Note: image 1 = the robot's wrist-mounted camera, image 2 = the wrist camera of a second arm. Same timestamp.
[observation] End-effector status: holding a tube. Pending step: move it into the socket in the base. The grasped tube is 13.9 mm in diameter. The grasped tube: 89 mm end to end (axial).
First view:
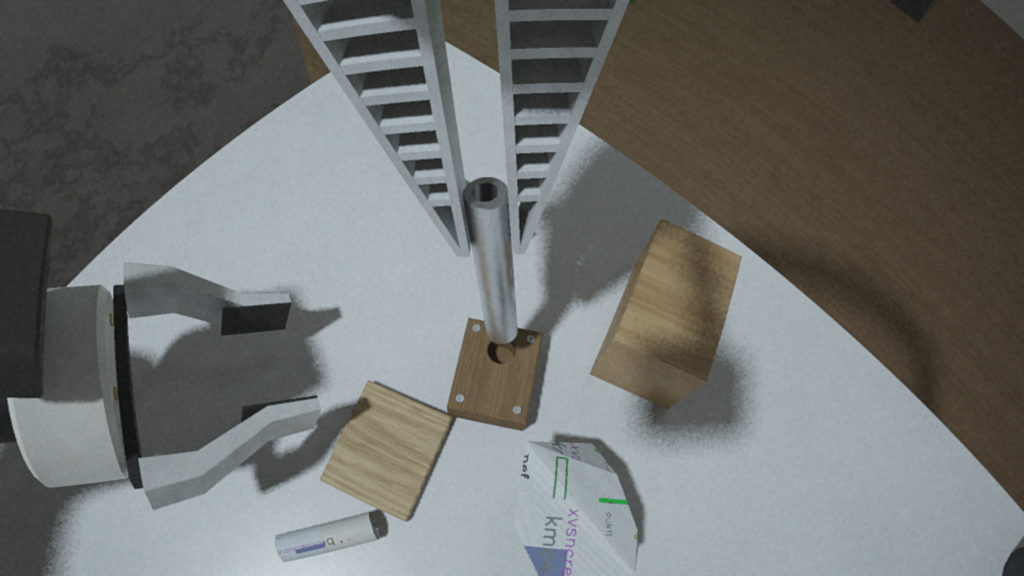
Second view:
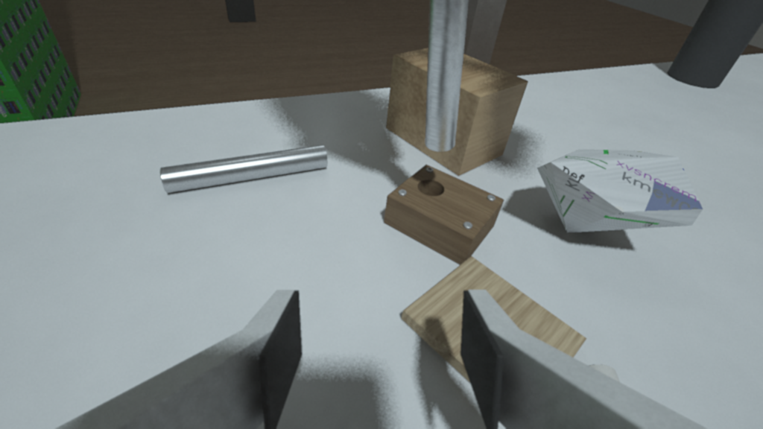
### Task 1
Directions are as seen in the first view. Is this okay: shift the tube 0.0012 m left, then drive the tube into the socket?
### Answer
No. That move goes the wrong way. Swing the tube's top 7° right and 5° closer to the camera, pivoting on its tip. Move the tube 0.0012 m right. Then push it straight in.
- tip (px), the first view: (501, 330)
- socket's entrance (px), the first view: (501, 350)
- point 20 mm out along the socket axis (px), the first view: (503, 335)
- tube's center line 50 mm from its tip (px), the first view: (494, 265)
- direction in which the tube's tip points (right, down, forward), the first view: [0.04, 0.53, 0.85]
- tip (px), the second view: (440, 143)
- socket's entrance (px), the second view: (431, 187)
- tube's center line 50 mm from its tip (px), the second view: (447, 31)
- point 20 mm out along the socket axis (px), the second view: (438, 154)
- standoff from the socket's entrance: 0.0272 m
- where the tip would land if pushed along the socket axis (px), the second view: (430, 188)
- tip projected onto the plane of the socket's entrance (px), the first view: (499, 350)
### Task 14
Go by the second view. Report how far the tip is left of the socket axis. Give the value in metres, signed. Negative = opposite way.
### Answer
0.0003
